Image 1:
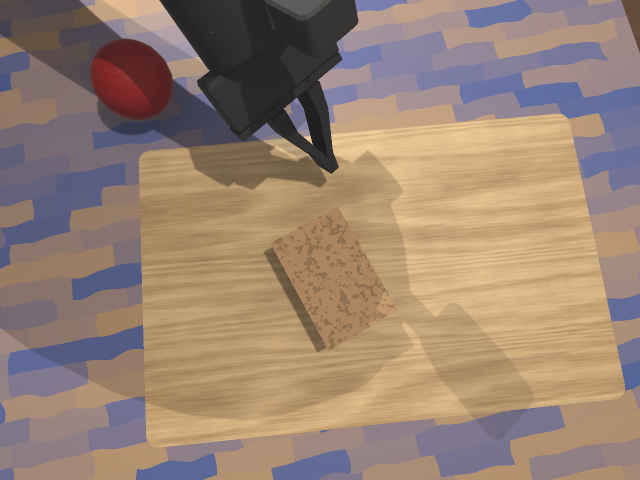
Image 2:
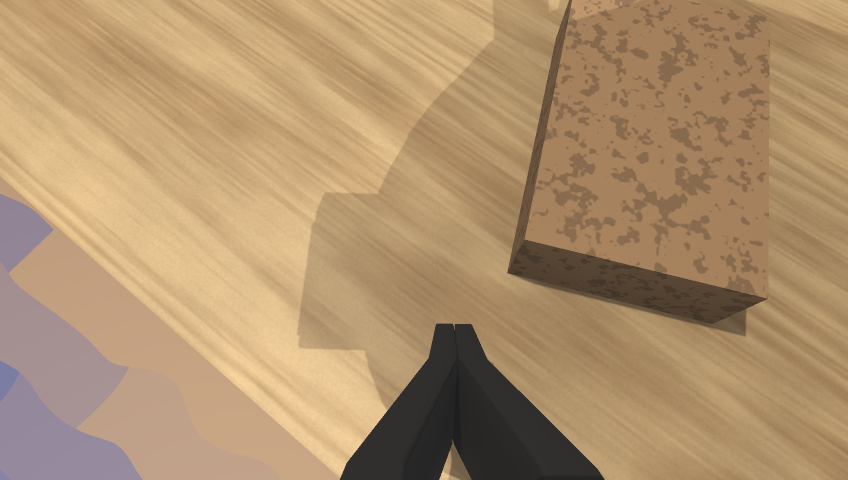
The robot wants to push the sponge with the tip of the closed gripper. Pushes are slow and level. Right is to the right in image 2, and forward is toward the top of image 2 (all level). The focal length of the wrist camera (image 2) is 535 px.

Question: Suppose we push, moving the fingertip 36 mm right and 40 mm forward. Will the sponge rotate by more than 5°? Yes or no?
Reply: No

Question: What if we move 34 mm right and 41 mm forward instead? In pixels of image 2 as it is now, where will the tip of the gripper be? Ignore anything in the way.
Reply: (569, 218)

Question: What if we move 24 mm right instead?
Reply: (546, 365)

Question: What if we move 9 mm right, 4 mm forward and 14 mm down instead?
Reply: (480, 359)

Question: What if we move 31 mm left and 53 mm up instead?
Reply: (280, 309)
